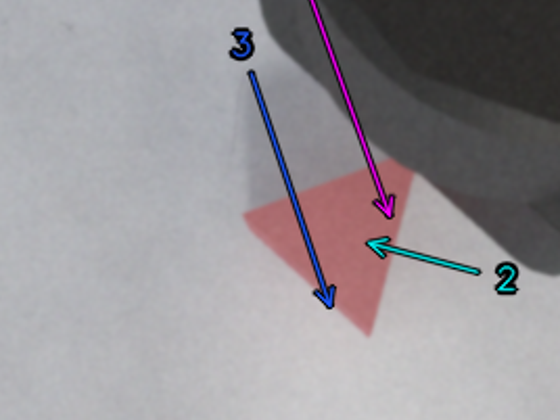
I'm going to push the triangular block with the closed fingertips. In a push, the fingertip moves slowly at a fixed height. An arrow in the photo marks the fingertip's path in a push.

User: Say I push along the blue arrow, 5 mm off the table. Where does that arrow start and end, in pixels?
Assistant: From (251, 72) to (329, 305)

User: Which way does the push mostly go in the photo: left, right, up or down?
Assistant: down

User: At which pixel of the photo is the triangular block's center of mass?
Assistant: (344, 238)

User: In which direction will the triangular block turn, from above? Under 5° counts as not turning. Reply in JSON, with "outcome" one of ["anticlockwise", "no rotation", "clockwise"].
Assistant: {"outcome": "anticlockwise"}
